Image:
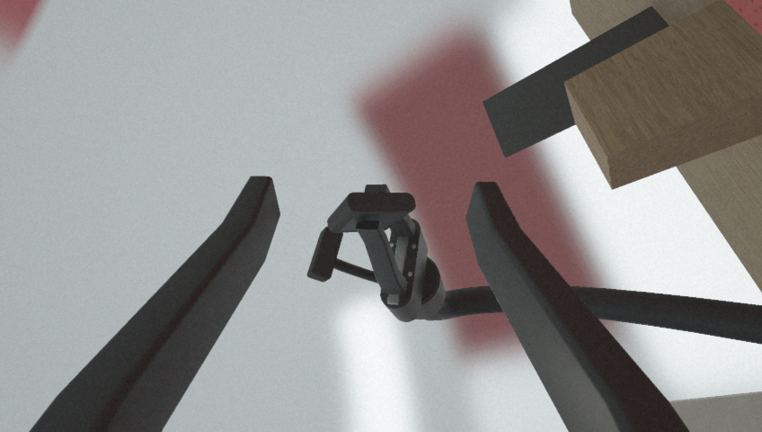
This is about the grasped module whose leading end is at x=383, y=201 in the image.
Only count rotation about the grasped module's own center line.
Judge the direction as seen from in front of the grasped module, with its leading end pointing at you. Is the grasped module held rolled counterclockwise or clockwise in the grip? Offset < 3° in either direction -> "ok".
counterclockwise
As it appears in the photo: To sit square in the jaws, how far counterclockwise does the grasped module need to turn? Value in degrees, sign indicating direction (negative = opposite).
-23.7
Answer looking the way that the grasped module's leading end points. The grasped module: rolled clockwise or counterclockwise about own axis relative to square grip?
clockwise
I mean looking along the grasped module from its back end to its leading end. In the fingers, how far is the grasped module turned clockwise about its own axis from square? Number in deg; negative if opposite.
23.7
